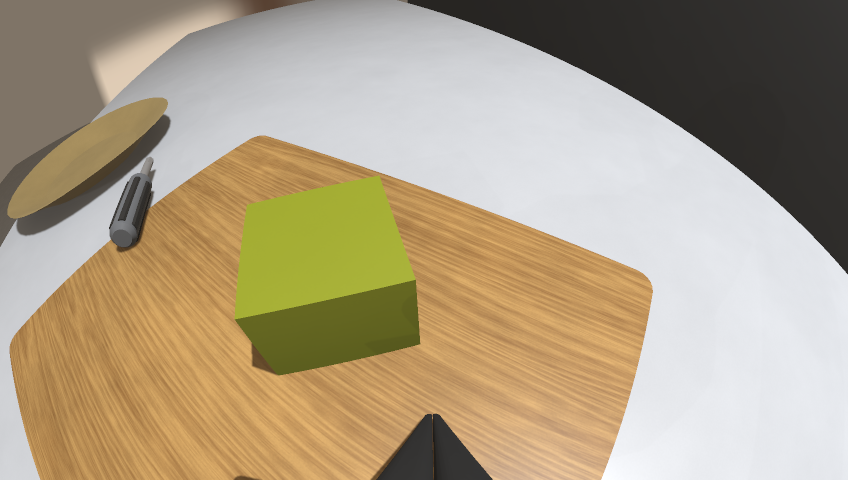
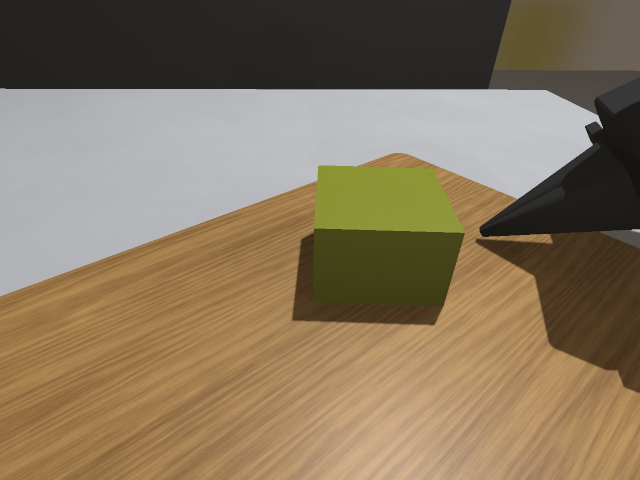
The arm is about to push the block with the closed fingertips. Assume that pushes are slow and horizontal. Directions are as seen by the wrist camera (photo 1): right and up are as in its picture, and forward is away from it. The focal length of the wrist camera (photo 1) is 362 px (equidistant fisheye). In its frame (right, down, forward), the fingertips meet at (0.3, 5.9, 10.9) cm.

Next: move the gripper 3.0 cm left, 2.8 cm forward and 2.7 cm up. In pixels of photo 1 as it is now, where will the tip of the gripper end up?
(354, 321)

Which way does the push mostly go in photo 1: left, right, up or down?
up

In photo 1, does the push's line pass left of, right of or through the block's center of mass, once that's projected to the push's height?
Through it

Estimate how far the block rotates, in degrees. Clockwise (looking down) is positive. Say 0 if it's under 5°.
0

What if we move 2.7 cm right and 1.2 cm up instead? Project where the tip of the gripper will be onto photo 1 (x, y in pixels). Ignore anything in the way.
(515, 382)
